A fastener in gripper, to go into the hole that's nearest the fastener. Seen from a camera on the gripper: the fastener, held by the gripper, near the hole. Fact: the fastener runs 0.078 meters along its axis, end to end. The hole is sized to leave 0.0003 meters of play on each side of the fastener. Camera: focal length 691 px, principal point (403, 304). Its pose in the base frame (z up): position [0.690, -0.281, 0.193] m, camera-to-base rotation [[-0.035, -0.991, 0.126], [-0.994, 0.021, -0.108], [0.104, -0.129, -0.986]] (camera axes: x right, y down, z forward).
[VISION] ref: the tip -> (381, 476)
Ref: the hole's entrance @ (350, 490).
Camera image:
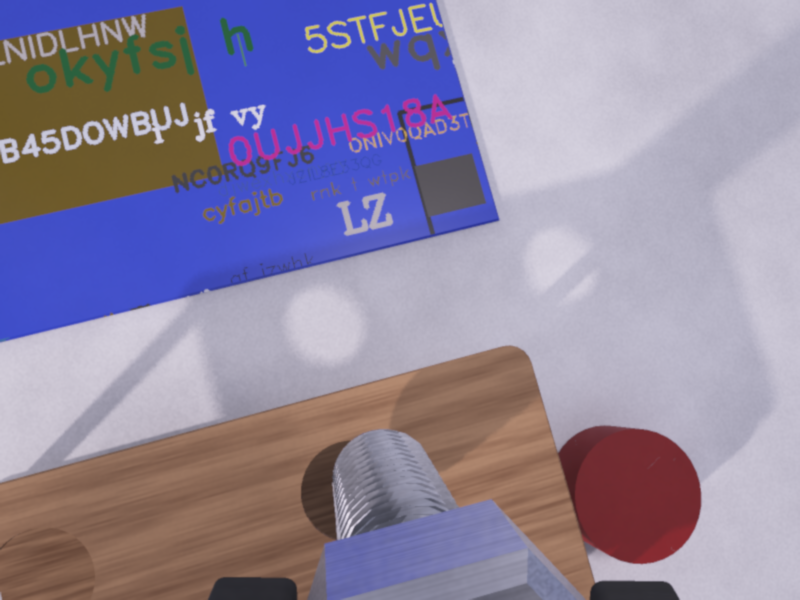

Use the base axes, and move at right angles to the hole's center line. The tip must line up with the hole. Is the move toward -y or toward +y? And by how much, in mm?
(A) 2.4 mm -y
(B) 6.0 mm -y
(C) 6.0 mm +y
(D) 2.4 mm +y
C
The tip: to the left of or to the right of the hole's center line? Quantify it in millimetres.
right, 5.8 mm
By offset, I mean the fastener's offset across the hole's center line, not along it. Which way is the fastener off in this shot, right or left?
It's off to the right.
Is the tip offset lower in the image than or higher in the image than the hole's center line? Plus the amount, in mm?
higher, 3.8 mm
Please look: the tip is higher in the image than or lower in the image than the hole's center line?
higher
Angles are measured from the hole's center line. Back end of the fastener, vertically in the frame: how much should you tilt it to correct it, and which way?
11°, up
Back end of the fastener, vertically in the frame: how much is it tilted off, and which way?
11°, down
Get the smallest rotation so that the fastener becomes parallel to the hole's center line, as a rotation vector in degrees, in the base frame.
[-1, 11, 0]
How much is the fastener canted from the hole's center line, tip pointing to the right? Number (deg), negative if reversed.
-2
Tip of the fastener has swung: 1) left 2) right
1
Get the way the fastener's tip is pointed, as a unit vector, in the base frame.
[0.19, 0.02, -0.98]
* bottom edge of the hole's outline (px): (350, 541)
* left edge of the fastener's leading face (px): (335, 477)
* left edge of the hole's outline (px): (300, 491)
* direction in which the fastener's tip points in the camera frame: [-0.13, -0.06, 0.99]
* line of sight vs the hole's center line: 8°
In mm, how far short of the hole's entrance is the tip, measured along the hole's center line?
Unclear from nearly end-on: roughly 0 to 12 mm. A look from the side would settle it.
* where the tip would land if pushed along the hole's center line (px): (378, 471)
